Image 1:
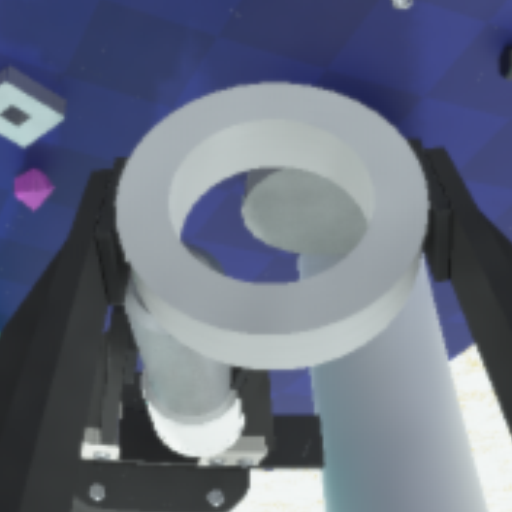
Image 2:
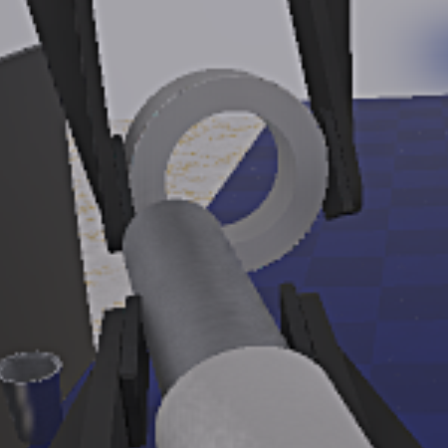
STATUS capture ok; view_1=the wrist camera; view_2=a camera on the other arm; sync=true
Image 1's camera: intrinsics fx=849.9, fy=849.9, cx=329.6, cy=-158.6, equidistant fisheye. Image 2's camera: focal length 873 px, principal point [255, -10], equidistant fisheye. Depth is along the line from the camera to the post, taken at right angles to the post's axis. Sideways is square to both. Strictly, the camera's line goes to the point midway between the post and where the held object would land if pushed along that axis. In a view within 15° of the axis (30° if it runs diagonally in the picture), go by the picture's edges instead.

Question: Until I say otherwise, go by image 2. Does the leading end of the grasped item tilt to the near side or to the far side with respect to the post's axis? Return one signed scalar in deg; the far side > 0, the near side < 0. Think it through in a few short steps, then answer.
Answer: Leading end at [232, 178]
10 mm back along its center line: [219, 167]
If it were straight, that would be at [222, 163]
The difference has a component of 2.4 px to the far side
At about 4.28 px/mm, that's 2.4 / 4.28 = 0.6 mm
Its back end leans asin(0.6 / 10) = 3° that way, so its leading end points to the near side
Answer: -3

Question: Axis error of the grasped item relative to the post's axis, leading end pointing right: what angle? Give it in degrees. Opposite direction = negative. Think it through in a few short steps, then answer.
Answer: Leading end at [232, 178]
10 mm back along its center line: [219, 167]
If it were straight, that would be at [222, 163]
The difference has a component of 4.3 px left
At about 4.62 px/mm, that's 4.3 / 4.62 = 0.9 mm
Its back end leans asin(0.9 / 10) = 5° that way, so its leading end points right
Answer: +5
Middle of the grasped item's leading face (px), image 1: [274, 240]
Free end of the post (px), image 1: [173, 282]
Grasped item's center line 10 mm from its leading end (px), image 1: [271, 203]
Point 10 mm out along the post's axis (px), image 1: [169, 257]
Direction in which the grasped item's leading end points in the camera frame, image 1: [-0.01, 0.85, 0.52]
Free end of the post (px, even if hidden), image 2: [171, 241]
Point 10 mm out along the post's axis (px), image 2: [163, 221]
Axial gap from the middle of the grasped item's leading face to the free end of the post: 21.0 mm
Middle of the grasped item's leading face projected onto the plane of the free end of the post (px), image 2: [258, 216]
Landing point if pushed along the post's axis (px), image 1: [271, 295]

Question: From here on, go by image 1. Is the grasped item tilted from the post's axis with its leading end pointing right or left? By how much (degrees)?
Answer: Right, 4°

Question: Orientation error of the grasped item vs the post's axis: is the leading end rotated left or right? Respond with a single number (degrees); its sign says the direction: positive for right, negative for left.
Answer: +4
